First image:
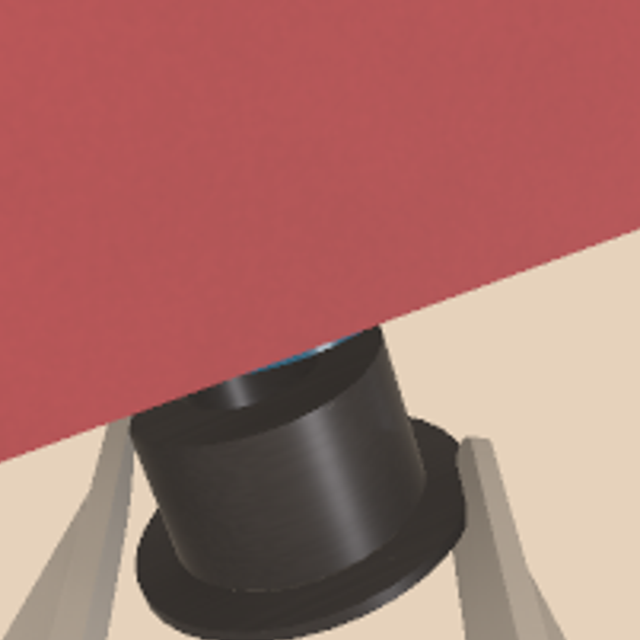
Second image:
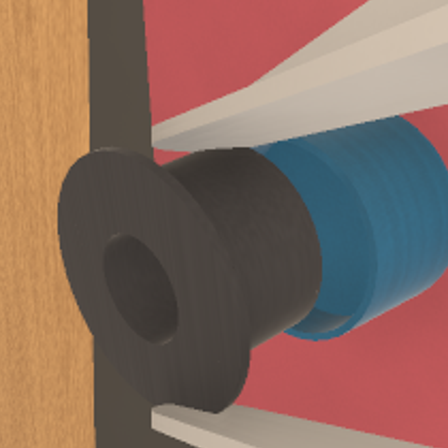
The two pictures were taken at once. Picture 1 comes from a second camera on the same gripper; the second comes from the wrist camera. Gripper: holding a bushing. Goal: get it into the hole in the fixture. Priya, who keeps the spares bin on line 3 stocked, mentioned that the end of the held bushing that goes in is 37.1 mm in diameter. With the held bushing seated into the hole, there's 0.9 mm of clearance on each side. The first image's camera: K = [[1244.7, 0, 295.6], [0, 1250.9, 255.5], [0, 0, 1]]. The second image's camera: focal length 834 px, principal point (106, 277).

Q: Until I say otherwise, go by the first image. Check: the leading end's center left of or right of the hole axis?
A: Left

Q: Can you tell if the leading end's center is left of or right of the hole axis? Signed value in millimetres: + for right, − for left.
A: -3

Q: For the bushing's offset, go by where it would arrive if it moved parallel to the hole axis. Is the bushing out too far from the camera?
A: Yes

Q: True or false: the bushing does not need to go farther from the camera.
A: True

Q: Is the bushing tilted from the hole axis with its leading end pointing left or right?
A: Left

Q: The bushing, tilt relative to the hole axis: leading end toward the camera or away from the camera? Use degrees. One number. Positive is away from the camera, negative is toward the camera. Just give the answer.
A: -1
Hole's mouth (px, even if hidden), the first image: (257, 302)
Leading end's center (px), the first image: (251, 367)
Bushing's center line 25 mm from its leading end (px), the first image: (303, 517)
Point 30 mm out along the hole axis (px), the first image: (308, 493)
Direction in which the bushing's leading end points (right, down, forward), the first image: [-0.29, -0.89, -0.36]
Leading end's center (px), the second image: (245, 237)
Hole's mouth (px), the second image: (287, 239)
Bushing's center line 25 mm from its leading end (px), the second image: (142, 288)
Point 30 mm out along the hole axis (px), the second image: (168, 289)
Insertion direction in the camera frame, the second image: [0.80, -0.32, 0.50]
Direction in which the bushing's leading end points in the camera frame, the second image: [0.80, -0.37, 0.47]
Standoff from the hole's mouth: 9 mm
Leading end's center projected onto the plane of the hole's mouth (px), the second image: (280, 223)
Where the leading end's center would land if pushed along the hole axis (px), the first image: (233, 305)

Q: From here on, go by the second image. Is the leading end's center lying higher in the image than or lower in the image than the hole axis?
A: Higher

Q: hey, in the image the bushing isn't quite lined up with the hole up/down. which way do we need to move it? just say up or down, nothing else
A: down
